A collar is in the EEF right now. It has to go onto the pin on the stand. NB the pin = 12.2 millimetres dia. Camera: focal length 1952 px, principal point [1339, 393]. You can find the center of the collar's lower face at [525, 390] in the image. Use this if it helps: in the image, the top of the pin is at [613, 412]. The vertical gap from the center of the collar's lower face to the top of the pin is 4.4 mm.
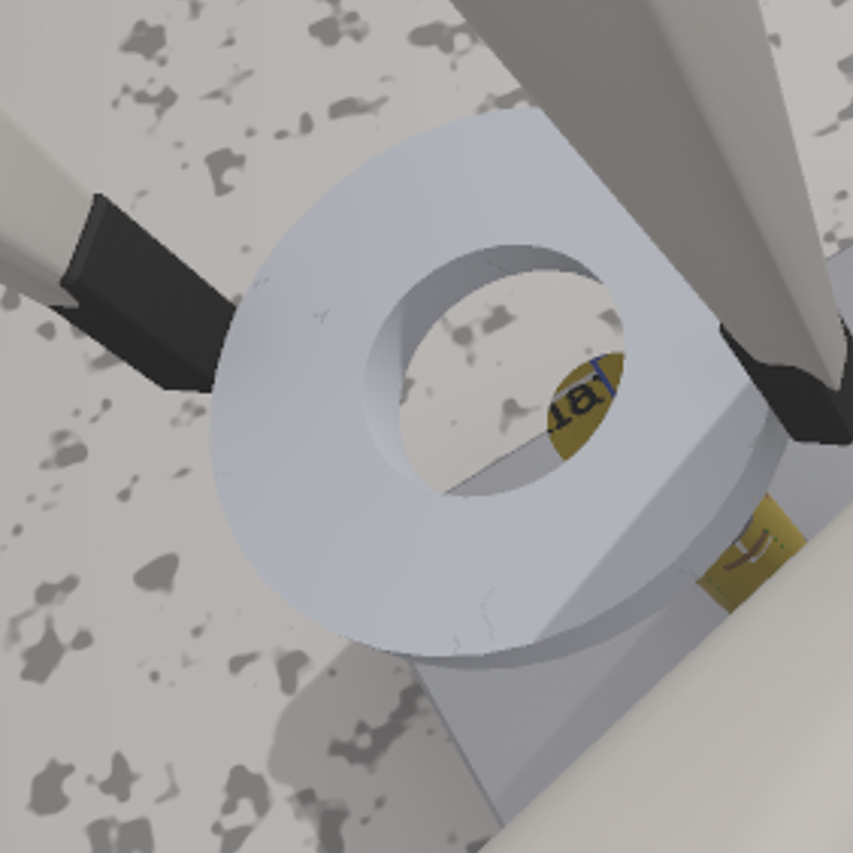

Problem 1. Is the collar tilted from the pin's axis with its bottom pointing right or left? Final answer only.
right
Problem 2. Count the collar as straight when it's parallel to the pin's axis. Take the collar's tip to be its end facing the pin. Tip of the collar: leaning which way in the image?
Right
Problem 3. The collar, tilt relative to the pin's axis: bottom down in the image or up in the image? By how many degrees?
up, 2.3°
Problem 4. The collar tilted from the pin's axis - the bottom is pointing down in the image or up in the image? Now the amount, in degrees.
up, 2.3°
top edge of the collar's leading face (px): [562, 136]
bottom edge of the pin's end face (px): [604, 474]
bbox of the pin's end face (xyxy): [547, 352, 679, 474]
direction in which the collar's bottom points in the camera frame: [0.08, 0.33, 0.94]
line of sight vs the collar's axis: 33.4°
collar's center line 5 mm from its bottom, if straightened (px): [503, 369]
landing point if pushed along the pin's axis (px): [543, 408]
